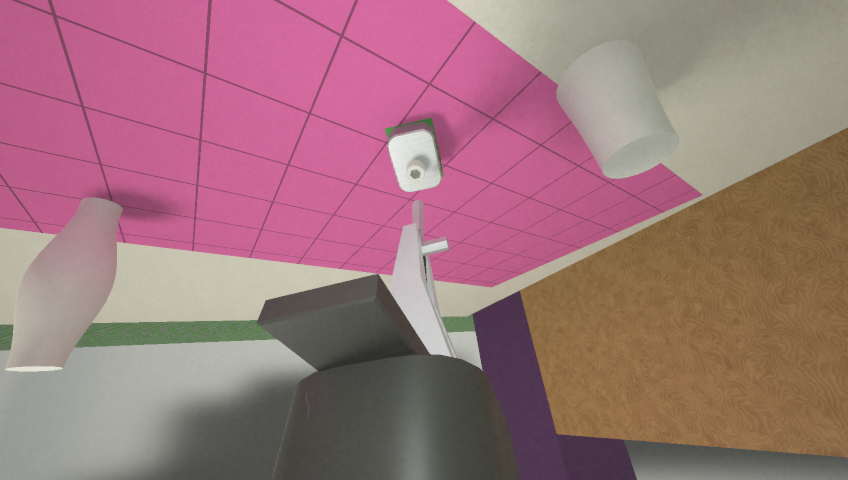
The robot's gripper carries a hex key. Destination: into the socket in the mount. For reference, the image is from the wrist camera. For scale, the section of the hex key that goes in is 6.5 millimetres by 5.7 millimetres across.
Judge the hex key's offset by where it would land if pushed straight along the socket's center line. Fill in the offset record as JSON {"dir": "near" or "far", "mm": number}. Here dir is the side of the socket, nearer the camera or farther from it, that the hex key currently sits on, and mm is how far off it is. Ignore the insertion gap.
{"dir": "far", "mm": 11.0}

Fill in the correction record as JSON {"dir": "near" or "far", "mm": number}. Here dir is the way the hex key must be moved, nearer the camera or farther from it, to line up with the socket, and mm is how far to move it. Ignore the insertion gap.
{"dir": "near", "mm": 11.0}

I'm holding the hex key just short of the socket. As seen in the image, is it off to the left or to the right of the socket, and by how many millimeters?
To the right, 1.5 mm

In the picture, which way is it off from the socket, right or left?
right

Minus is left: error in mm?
1.5 mm
